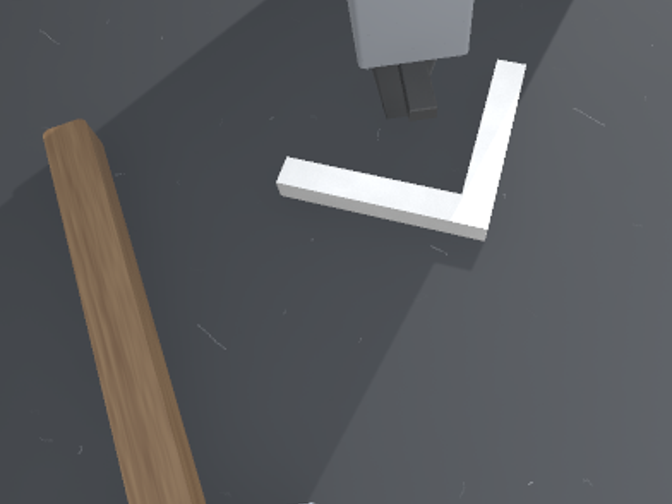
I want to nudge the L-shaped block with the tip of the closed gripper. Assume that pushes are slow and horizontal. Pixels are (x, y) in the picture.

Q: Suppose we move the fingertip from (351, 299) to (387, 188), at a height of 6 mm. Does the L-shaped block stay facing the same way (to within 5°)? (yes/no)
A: no
